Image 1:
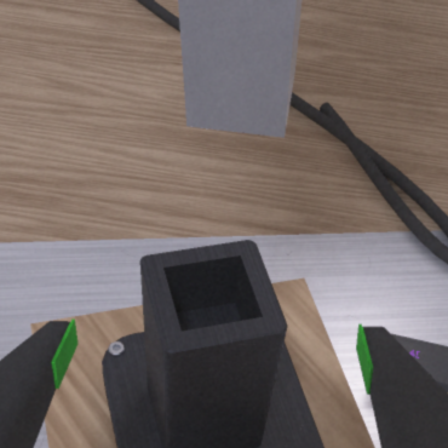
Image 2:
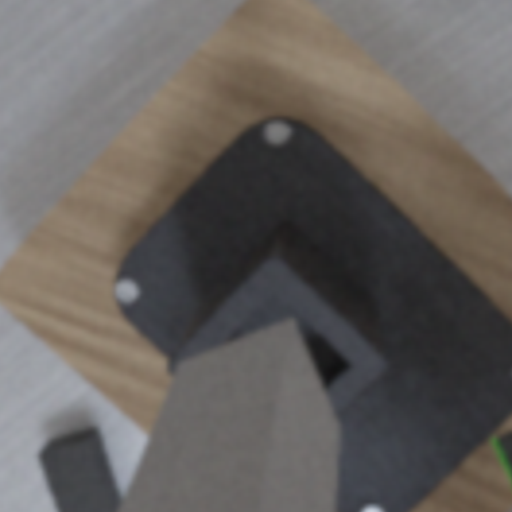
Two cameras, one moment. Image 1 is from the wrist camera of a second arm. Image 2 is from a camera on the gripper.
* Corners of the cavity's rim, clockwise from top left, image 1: [163, 267], [240, 255], [262, 316], [181, 331]
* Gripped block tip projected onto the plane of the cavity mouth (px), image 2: [275, 329]
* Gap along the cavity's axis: 4.56 cm

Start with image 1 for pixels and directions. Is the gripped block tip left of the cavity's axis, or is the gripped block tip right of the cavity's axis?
Right
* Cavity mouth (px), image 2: [276, 365]
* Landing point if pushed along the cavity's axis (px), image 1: [226, 273]
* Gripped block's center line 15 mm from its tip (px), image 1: [243, 24]
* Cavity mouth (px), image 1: [212, 291]
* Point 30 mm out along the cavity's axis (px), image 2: [267, 408]

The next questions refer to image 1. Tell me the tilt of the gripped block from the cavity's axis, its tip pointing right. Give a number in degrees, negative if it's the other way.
3

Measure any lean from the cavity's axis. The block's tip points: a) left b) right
b

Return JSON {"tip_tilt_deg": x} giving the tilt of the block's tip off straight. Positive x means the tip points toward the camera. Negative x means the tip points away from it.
{"tip_tilt_deg": -5}

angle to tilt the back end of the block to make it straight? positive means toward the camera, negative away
-5°
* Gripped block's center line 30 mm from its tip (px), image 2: [241, 478]
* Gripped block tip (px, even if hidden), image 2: [260, 392]

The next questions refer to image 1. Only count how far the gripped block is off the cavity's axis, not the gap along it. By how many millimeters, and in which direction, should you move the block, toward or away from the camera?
5.6 mm toward the camera

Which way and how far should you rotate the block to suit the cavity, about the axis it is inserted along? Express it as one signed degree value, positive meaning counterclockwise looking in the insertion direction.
+24°

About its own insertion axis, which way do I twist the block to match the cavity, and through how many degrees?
Counterclockwise, through 24 degrees.
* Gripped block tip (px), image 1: [242, 102]
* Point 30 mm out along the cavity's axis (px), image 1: [219, 190]

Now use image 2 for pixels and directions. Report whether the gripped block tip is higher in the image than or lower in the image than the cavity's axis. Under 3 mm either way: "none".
Higher

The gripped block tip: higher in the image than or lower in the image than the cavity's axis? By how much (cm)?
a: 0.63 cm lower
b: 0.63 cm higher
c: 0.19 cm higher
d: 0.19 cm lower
b
